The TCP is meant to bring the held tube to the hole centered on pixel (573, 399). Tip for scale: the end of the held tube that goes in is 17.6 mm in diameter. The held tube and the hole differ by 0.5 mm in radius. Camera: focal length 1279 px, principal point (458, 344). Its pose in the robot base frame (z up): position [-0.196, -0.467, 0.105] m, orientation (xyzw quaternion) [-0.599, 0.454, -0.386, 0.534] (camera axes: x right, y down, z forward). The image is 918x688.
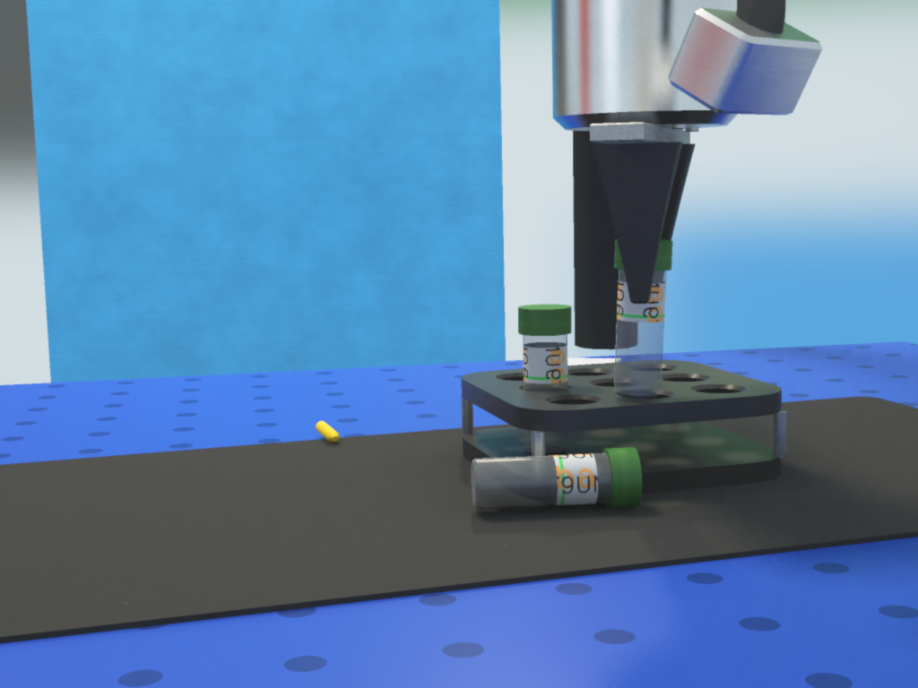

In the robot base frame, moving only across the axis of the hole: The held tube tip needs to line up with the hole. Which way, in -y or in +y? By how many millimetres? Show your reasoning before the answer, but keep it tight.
Move right ≈ -23.8 mm, along [0.18, -0.98, 0.00]
Move away from the camera ≈ -2.6 mm, along [0.98, 0.18, 0.00]
y: -23.8 × -0.98 + -2.6 × 0.18 = 22.9 mm
Answer: 22.9 mm +y

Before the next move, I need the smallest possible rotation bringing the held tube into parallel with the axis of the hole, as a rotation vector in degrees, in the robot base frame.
[-3, 0, 0]

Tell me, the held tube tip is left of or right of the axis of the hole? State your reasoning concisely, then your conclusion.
Tip at (637, 394), hole at (573, 399)
Gap along the axis ≈ 1.5 mm
Pushed straight in, it lands at (637, 398)
Its miss has a component of 63.8 px right
Scale that way ≈ 2.68 px/mm
Offset = 63.8 / 2.68 = 23.8 mm
Answer: Right

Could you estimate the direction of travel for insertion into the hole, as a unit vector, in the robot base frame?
[0.00, 0.00, -1.00]

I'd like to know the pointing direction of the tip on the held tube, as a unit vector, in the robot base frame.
[0.01, 0.05, -1.00]
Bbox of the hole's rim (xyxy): [548, 395, 598, 403]
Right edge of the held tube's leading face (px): (658, 395)
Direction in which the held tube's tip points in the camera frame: [-0.02, 0.99, 0.15]
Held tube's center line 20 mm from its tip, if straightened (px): (636, 341)
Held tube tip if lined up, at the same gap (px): (573, 395)
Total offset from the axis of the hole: 24.0 mm
